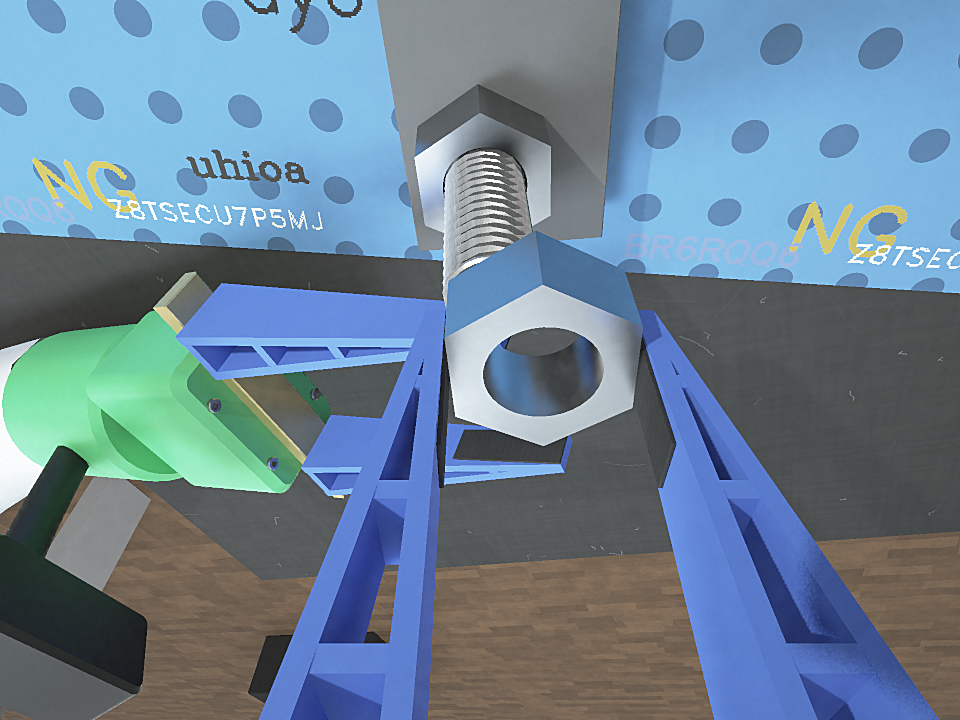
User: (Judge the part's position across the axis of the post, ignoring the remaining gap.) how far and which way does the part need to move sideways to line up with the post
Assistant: 9.5 mm left

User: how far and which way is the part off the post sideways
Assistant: 9.5 mm right

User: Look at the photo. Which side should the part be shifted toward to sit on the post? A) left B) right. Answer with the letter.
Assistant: A

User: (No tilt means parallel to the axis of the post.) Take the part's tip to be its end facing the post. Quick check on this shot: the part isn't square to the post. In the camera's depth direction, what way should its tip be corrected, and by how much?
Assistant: Toward the camera, 4°

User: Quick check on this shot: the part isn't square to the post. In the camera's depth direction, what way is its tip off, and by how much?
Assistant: Away from the camera, 4°

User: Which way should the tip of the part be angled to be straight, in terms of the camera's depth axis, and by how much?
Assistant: Toward the camera, 4°

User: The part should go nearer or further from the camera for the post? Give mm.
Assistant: Nearer, 2.8 mm.

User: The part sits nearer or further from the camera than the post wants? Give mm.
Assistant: Further, 2.8 mm.

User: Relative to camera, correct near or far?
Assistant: Near
